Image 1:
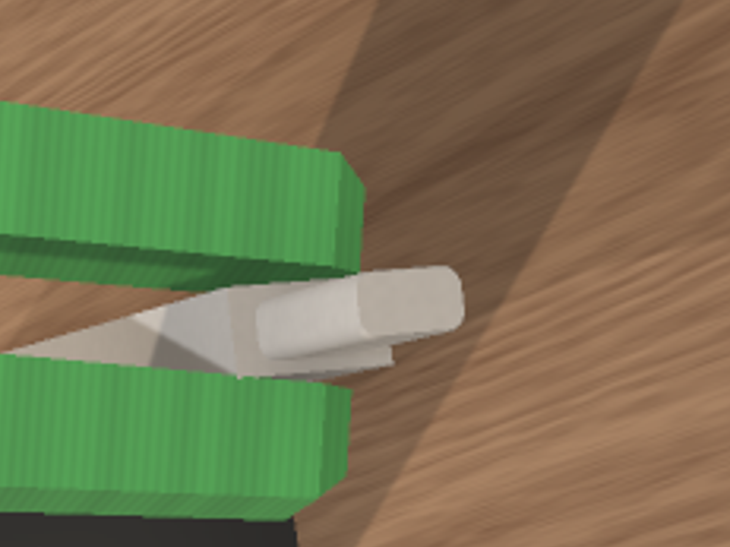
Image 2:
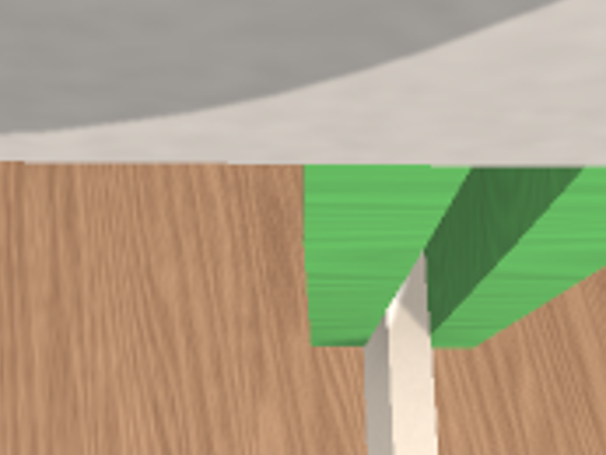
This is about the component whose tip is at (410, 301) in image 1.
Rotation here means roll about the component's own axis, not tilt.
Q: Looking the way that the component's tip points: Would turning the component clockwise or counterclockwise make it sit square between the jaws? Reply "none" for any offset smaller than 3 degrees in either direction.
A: Counterclockwise
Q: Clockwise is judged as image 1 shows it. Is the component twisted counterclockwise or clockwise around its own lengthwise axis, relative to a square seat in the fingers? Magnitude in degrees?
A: 12 degrees counterclockwise
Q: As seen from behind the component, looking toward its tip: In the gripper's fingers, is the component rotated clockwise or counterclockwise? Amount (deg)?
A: 12 degrees clockwise
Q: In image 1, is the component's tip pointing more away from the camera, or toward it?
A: Toward
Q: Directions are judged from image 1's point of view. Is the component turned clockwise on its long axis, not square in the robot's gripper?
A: No
